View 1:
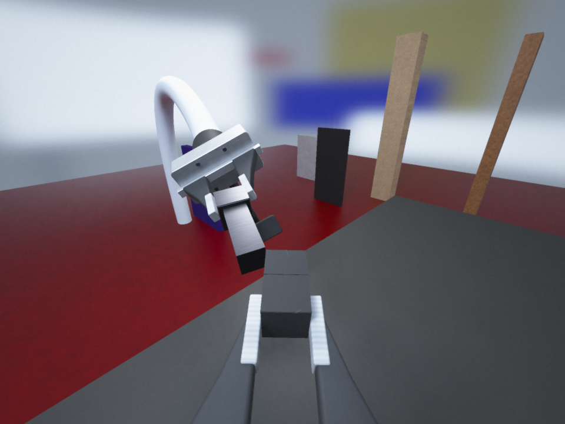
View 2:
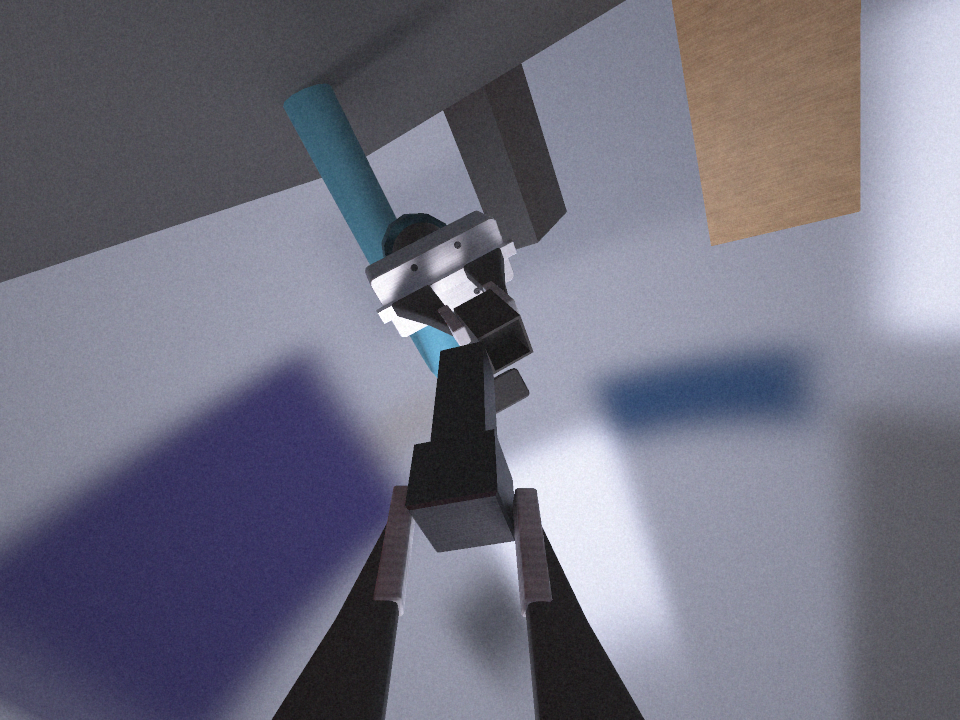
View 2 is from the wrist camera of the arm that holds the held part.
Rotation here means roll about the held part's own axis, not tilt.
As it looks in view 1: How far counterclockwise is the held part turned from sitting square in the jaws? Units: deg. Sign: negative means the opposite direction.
-18.2
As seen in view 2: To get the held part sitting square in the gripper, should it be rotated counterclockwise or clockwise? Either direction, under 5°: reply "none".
Clockwise
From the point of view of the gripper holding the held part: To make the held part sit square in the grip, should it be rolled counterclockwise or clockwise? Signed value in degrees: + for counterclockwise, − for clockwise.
-18.2
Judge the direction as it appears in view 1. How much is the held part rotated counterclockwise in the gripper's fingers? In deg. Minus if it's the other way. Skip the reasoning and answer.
-18.2
